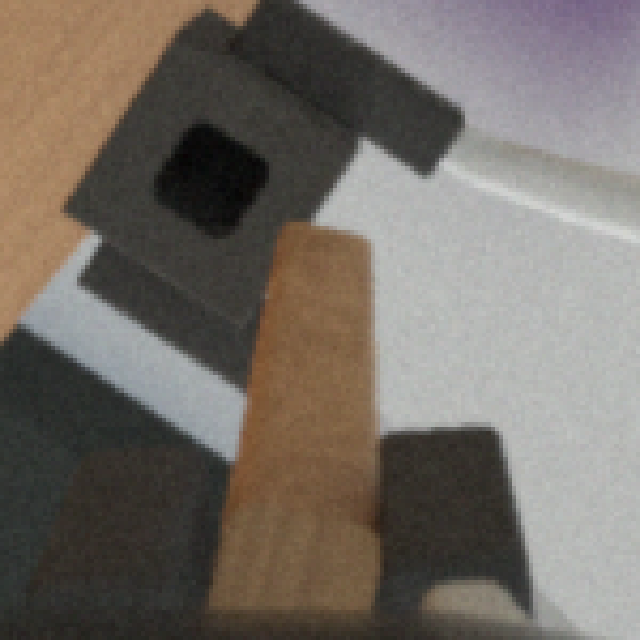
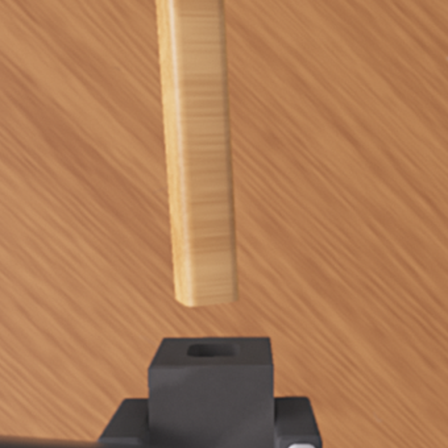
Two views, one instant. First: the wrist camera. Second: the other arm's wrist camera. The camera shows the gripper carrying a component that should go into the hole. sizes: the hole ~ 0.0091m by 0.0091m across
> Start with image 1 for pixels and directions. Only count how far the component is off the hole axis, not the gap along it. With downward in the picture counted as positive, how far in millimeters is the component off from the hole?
+7.1 mm
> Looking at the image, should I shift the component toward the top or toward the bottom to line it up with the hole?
Shift it toward the top of the image.
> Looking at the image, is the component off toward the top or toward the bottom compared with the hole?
It's off toward the bottom of the image.
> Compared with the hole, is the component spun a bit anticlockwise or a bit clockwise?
anticlockwise
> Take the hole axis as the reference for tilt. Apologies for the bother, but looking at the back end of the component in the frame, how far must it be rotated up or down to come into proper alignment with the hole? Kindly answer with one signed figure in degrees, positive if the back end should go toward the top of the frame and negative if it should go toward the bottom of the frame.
+2°
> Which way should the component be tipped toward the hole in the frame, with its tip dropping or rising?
dropping
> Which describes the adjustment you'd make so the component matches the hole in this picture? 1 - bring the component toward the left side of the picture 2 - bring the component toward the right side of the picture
1
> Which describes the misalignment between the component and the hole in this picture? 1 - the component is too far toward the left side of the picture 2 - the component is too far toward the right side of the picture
2
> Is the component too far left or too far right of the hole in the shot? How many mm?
Right, 10.3 mm
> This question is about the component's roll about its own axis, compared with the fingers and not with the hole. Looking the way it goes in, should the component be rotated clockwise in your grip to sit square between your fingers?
No
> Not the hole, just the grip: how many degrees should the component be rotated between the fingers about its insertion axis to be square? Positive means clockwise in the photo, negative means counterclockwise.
-17°
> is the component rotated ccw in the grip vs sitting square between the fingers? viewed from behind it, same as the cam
no
